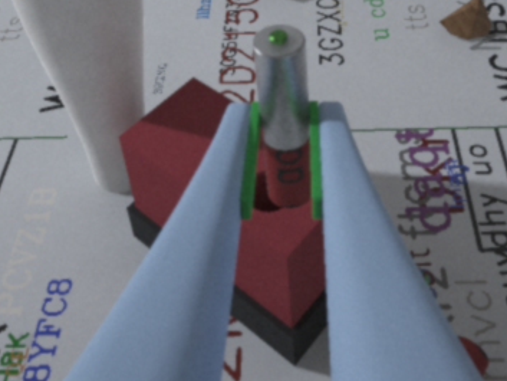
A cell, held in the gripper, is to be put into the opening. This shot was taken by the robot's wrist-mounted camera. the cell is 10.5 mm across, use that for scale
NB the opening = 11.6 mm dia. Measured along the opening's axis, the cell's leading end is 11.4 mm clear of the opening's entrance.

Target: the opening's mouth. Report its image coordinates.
[269, 190]

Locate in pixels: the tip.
[290, 190]

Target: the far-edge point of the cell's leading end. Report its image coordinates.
[289, 173]

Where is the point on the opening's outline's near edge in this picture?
[270, 210]

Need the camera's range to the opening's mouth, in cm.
19.8 cm

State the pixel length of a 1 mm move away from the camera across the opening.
3.4

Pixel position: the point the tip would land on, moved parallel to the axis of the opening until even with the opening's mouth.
[292, 221]

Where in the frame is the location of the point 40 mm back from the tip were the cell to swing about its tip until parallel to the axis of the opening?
[283, 60]

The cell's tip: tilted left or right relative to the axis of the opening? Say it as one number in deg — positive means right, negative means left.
0.7

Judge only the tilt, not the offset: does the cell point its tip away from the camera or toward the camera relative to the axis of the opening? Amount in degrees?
toward, 2.2°

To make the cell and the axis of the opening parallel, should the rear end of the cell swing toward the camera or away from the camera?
toward

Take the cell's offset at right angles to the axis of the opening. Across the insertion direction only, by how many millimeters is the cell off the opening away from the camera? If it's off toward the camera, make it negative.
-9.2 mm

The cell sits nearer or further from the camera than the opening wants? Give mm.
Nearer, 9.2 mm.

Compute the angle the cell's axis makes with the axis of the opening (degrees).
2.3°
